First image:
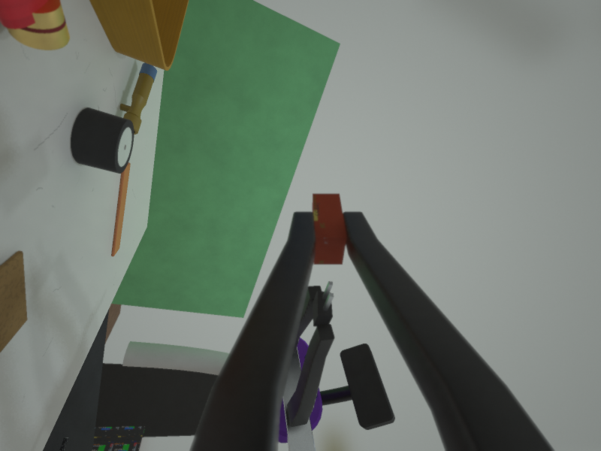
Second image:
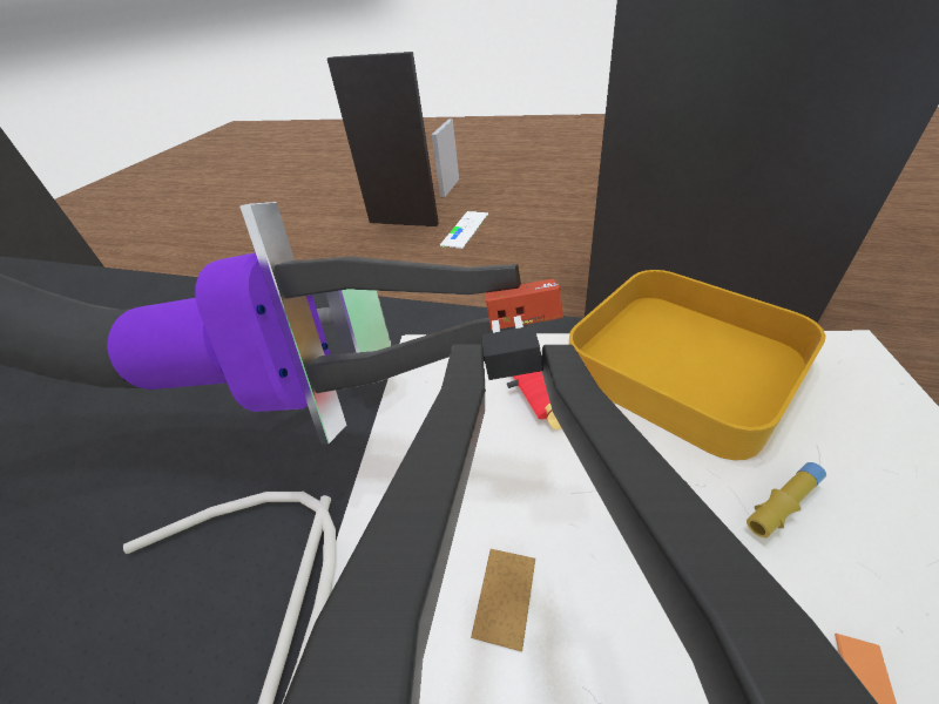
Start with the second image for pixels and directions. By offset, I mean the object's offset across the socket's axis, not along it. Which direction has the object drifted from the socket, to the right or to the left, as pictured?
It has drifted to the left.
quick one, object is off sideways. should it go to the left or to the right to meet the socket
to the right
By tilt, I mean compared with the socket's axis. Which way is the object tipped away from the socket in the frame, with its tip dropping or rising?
rising
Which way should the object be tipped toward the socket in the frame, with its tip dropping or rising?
dropping
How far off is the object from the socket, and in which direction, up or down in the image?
4.4 mm up
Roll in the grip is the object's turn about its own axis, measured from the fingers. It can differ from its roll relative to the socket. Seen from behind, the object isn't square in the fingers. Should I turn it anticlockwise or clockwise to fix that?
clockwise
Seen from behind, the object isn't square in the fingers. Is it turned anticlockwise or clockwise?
anticlockwise
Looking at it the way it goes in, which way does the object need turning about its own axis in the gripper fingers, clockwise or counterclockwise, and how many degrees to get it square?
12° clockwise
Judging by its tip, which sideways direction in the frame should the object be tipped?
Right
